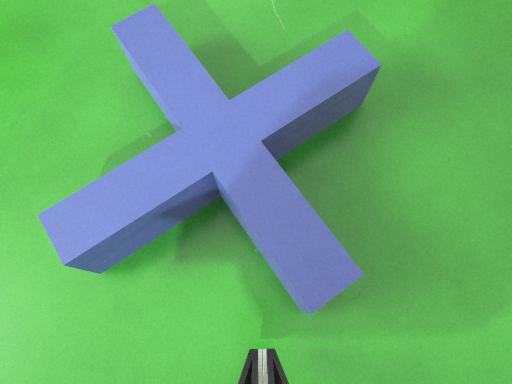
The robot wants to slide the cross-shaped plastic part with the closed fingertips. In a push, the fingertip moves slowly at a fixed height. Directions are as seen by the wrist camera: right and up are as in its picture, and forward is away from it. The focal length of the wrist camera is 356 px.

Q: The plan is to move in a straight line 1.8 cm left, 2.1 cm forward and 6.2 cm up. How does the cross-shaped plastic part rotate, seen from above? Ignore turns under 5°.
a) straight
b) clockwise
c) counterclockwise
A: a
